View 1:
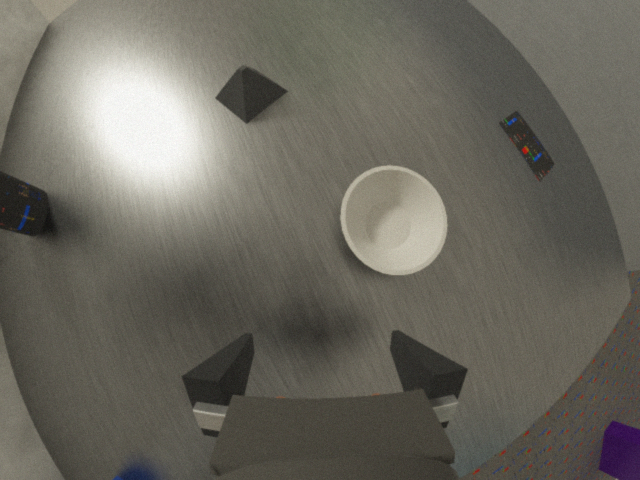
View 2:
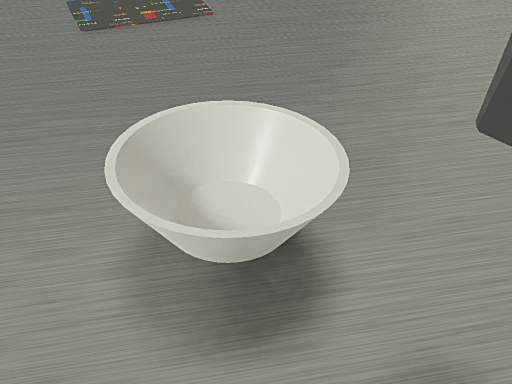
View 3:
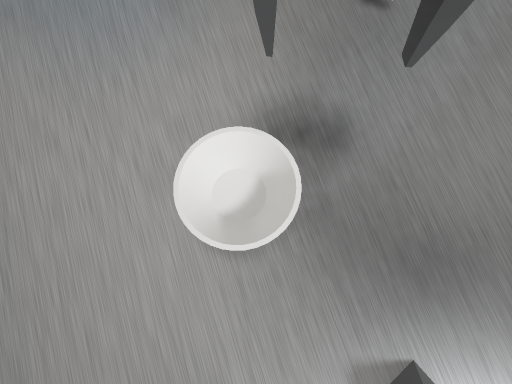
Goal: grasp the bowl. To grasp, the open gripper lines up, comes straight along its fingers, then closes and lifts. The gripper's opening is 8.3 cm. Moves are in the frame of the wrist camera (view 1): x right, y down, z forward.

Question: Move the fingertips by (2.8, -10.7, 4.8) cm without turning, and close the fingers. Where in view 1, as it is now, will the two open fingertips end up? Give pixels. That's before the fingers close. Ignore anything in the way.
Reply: (303, 179) and (410, 181)

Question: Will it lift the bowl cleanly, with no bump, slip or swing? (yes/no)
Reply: no

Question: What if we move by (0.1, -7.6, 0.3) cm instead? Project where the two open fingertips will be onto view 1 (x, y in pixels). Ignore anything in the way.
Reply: (253, 215) and (395, 214)

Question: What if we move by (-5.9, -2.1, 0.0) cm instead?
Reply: (166, 303) and (292, 308)

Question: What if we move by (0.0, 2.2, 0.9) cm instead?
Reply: (258, 368) and (385, 365)

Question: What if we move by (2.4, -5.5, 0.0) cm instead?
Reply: (291, 252) and (431, 250)

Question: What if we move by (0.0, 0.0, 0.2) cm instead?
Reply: (254, 341) and (390, 338)

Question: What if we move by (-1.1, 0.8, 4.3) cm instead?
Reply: (253, 330) and (362, 330)
